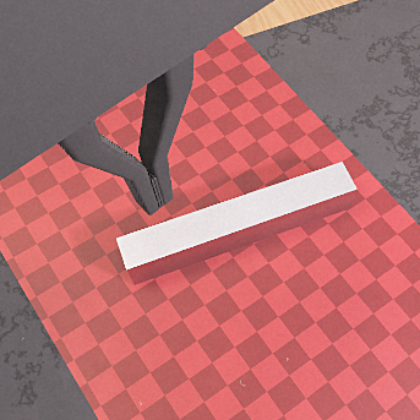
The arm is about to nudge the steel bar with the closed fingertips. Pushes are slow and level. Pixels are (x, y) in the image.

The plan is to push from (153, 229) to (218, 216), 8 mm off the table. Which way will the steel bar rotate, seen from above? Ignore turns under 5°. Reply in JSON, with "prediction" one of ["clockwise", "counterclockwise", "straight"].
{"prediction": "straight"}
